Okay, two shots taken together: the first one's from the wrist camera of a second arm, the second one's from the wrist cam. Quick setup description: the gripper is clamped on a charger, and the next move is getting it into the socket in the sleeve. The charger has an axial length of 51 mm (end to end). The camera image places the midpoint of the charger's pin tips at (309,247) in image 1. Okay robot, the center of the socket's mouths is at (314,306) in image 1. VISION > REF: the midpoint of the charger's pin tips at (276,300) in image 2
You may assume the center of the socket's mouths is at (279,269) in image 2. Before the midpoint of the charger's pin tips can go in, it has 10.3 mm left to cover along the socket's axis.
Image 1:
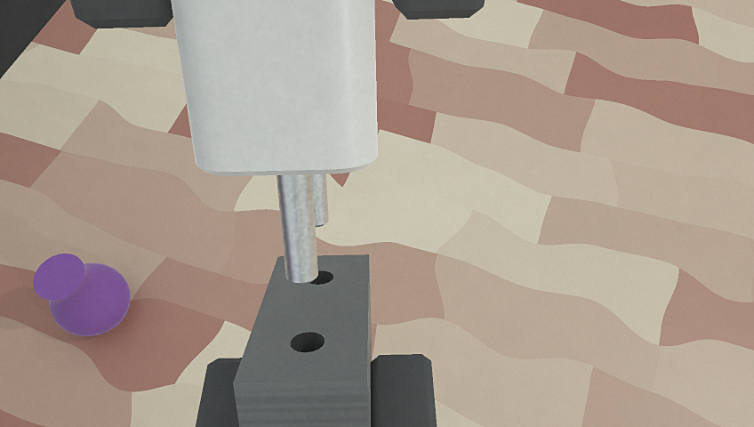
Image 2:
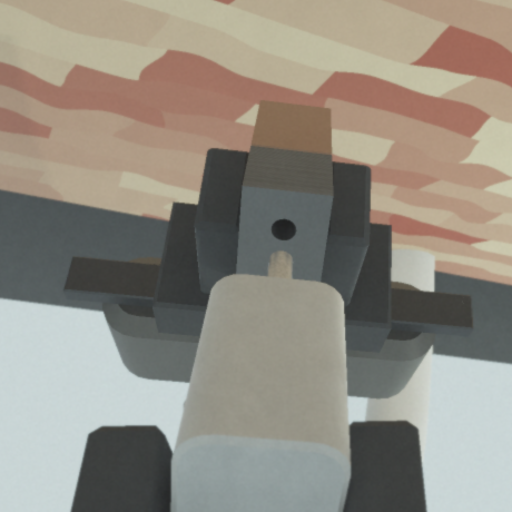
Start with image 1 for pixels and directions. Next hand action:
It's lined up and straight, so push it straight in.
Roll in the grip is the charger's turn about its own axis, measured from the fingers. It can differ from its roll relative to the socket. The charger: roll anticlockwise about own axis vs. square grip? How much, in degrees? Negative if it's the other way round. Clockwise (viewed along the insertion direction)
-8
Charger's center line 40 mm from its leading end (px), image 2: (260,472)
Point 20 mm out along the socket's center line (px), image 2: (273,333)
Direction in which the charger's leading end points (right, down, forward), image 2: [-0.02, -0.53, 0.85]
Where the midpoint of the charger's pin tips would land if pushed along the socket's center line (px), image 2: (279,270)
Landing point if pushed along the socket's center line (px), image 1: (314,306)
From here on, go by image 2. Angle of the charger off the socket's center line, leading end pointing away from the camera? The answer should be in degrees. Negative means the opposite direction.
0
